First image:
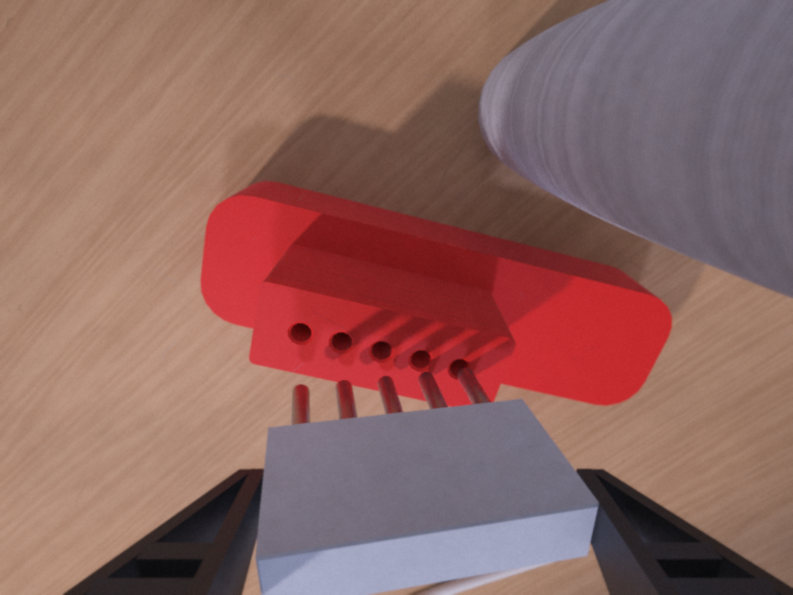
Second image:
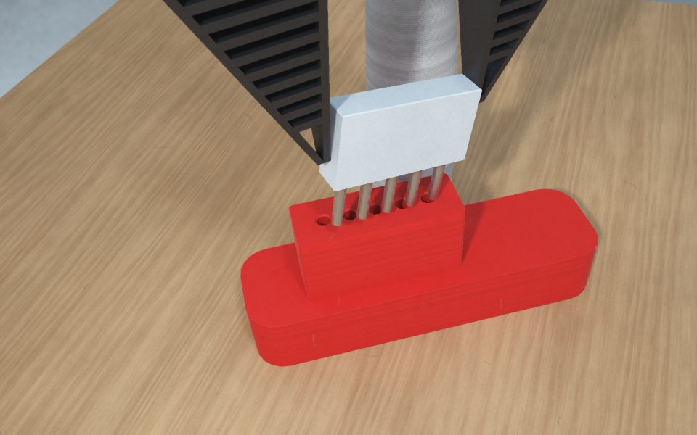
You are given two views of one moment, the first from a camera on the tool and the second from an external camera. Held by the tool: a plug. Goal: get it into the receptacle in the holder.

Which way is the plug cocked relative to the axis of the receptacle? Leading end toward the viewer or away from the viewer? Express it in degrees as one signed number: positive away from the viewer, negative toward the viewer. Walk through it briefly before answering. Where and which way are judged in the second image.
If it were straight, the plug would be seen about 46° from end-on
It's seen about 51° from end-on
Its tail end leans 51 - 46 = 5° away from the viewer, so its leading end points toward the viewer
Answer: -5

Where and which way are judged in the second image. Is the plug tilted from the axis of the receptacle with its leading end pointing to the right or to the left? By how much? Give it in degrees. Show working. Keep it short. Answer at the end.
Leading end at (386, 209)
30 mm back along its center line: (401, 121)
If it were straight, that would be at (382, 126)
The difference has a component of 19.4 px to the right
At about 3.88 px/mm, that's 19.4 / 3.88 = 5.0 mm
Its tail end leans asin(5.0 / 30) = 10° that way, so its leading end points to the left
Answer: left, 10 deg

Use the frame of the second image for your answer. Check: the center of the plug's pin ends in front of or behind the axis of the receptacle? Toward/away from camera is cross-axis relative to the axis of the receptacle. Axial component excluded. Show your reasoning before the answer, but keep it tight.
The second image: leading end at (386, 209), receptacle at (376, 208)
The first image: leading end at (385, 382), receptacle at (381, 351)
Let g be the gap along the axis, d the offset away from the second image's camera, and s the offset to the right in the second image
s ≈ 3.0 mm
In the second image it looks -0.4 mm out along the axis: 0.72 g + 0.7 d - 0.01 s = -0.4
In the first image it looks 5.9 mm out along the axis: 0.48 g - 0.8 d + 0.35 s = 5.9
Solving: g = 3.4 mm, d = -4.0 mm
Answer: in front

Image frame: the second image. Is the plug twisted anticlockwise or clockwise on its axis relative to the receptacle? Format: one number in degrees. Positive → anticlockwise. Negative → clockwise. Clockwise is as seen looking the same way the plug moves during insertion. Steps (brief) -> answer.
Across its leading end, its midline runs from (332, 223) to (436, 195)
Matched to the receptacle, that would run from (327, 213) to (443, 204)
So it's rolled about 14° anticlockwise
Answer: +14
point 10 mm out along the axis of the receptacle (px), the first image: (379, 379)
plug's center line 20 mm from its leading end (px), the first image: (406, 453)
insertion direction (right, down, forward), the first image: [0.00, -0.37, 0.93]
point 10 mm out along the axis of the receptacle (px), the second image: (374, 183)
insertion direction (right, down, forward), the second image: [0.07, 0.71, 0.70]
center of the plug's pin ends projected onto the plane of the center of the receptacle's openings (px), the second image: (386, 217)
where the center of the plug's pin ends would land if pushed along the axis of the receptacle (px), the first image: (385, 373)
